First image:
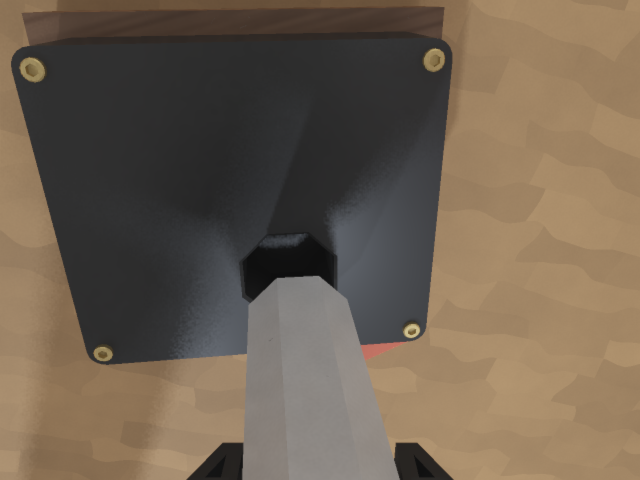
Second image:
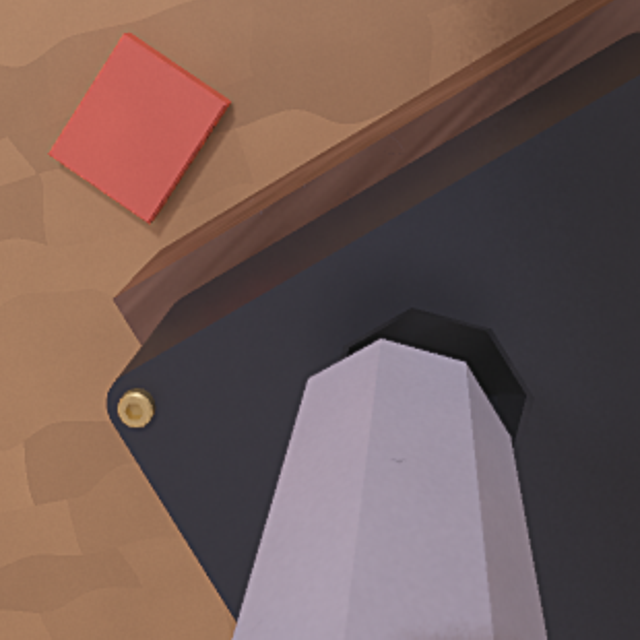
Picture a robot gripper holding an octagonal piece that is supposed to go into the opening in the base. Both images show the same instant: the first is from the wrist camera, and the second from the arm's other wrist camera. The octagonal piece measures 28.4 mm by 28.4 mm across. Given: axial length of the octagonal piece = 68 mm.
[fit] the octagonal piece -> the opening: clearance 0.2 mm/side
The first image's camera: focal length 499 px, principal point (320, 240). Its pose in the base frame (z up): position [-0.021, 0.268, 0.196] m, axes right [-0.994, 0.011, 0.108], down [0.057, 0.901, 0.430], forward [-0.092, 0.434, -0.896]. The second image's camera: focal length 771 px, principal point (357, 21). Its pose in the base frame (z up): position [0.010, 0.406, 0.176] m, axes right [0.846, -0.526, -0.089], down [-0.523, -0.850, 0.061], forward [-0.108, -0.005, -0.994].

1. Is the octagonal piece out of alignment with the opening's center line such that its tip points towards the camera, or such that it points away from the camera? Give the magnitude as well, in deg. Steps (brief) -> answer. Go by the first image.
Tip at (298, 319)
50 mm back along its center line: (315, 459)
If it were straight, that would be at (315, 459)
The difference has a component of 0.0 px away from the camera
At about 3.47 px/mm, that's 0.0 / 3.47 = 0.0 mm
Its back end leans asin(0.0 / 50) = 0° that way
Answer: 0 deg

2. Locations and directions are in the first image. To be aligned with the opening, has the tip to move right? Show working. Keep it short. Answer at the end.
Tip at (298, 319), opening at (289, 277)
Gap along the axis ≈ 15.8 mm
Pushed straight in, it lands at (295, 291)
Its miss has a component of 4.2 px right
Scale that way ≈ 3.14 px/mm
Offset = 4.2 / 3.14 = 1.3 mm
Answer: no

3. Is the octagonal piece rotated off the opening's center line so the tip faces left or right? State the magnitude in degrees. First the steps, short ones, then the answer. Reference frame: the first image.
Tip at (298, 319)
50 mm back along its center line: (315, 459)
If it were straight, that would be at (315, 459)
The difference has a component of 0.0 px left
At about 4.92 px/mm, that's 0.0 / 4.92 = 0.0 mm
Its back end leans asin(0.0 / 50) = 0° that way
Answer: 0 deg

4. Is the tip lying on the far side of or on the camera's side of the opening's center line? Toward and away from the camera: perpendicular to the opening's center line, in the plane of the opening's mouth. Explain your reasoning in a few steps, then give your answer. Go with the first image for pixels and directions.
The first image: tip at (298, 319), opening at (289, 277)
The second image: tip at (398, 447), opening at (428, 409)
Let g be the gap along the axis, d the offset away from the first image's camera, and s the offset to the right in the first image
s ≈ 1.3 mm
In the first image it looks 12.5 mm out along the axis: 0.5 g + 0.87 d - 0.01 s = 12.5
In the second image it looks 4.7 mm out along the axis: 0.5 g - 0.71 d + 0.49 s = 4.7
Solving: g = 15.7 mm, d = 5.3 mm
Answer: far side

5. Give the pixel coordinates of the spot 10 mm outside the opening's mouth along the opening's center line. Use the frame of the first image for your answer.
(291, 293)

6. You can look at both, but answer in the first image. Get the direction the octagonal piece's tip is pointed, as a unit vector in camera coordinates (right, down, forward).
[-0.11, -0.43, 0.90]

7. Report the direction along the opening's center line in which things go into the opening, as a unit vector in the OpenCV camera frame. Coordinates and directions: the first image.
[-0.11, -0.43, 0.90]

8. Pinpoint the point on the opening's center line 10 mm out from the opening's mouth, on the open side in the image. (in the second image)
(428, 448)

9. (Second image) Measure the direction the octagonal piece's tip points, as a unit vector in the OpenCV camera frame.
[0.09, -0.06, 0.99]

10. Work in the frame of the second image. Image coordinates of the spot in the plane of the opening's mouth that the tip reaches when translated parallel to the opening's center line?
(401, 386)
